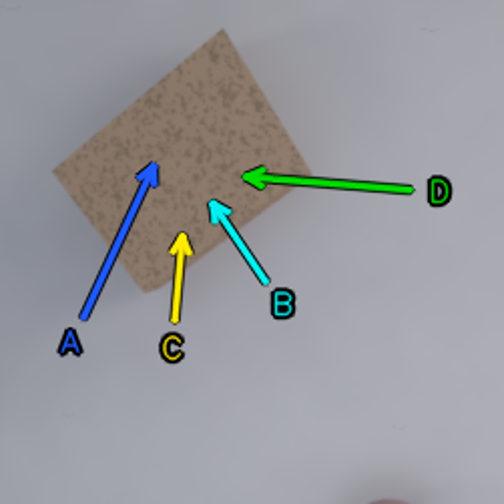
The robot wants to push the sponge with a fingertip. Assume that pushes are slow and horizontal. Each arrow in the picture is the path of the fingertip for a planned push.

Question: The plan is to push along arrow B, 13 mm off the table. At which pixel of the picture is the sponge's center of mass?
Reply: (187, 173)

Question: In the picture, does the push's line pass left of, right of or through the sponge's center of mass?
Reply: Through it

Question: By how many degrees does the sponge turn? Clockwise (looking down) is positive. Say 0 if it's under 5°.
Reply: 0
